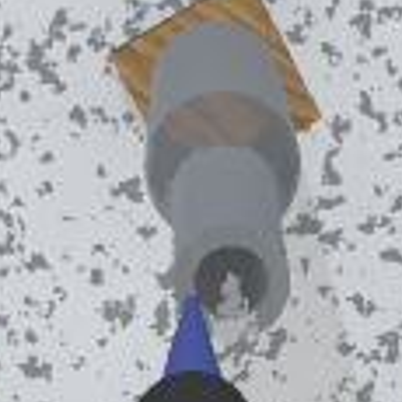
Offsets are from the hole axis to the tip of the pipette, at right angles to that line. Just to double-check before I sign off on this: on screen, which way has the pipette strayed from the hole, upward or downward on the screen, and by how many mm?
Downward, 1.6 mm

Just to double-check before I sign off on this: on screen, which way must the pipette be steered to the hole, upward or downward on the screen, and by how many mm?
Upward, 1.6 mm

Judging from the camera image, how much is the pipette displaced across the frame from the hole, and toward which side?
5.5 mm toward the left

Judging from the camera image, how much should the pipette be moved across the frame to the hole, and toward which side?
5.5 mm toward the right
